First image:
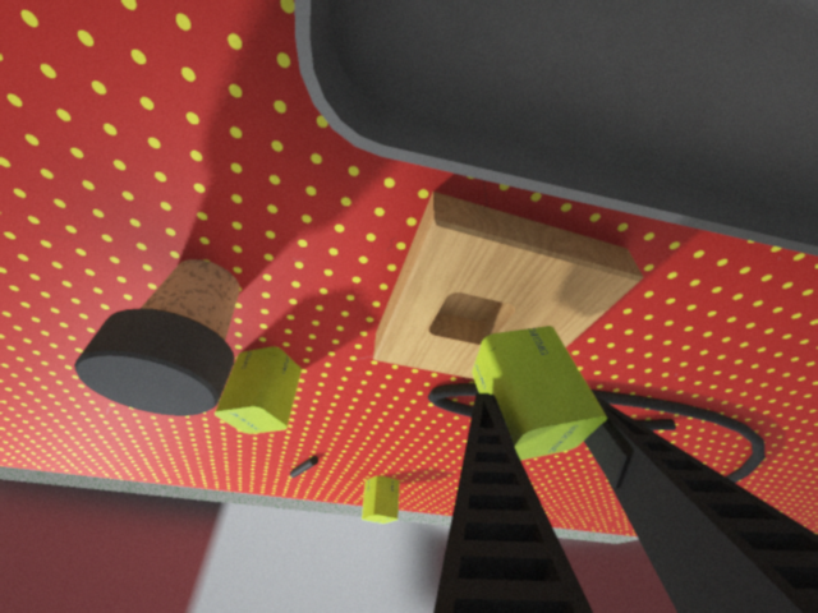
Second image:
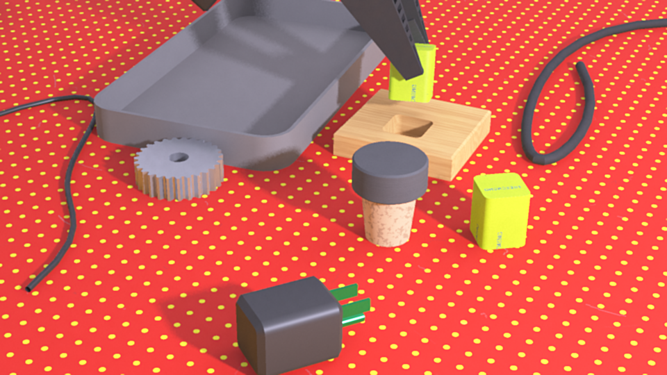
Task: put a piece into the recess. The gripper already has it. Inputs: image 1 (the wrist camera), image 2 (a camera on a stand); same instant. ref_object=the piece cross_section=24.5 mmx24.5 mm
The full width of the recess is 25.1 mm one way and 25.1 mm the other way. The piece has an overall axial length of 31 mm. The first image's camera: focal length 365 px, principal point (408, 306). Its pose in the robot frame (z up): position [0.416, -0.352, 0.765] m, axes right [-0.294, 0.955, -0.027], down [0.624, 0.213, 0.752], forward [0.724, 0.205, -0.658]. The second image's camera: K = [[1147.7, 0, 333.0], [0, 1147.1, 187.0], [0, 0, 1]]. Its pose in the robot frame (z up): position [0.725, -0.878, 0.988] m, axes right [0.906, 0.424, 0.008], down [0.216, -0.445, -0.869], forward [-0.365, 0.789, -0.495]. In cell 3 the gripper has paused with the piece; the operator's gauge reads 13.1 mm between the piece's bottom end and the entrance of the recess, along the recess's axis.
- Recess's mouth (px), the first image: (470, 320)
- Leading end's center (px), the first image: (511, 351)
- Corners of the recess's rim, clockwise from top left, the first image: (450, 289), (519, 306), (486, 346), (425, 333)
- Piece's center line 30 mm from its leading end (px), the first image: (552, 439)
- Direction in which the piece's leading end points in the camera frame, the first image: [-0.20, -0.74, 0.64]
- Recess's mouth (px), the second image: (407, 125)
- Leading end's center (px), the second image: (410, 97)
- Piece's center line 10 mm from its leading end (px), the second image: (411, 80)
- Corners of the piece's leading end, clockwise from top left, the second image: (393, 91), (432, 94), (428, 102), (387, 99)
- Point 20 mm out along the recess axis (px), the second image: (409, 95)
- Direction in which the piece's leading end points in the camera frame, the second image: [-0.04, 0.96, 0.28]
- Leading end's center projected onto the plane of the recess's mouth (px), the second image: (409, 116)
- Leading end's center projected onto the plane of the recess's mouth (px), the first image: (505, 321)
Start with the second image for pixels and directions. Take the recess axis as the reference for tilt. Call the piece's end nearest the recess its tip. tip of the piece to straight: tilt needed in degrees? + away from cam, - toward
+13°
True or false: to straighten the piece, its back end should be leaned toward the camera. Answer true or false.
true
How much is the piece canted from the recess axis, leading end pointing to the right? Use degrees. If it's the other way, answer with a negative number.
-1
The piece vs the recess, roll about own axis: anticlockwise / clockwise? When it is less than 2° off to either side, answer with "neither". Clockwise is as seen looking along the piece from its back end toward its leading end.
Anticlockwise
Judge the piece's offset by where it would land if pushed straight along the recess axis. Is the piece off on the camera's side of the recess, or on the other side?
the other side
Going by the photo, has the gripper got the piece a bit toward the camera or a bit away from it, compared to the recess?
A bit away from the camera, 12.7 mm.
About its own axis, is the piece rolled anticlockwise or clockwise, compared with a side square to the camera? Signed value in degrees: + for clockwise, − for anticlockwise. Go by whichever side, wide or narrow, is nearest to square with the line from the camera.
6
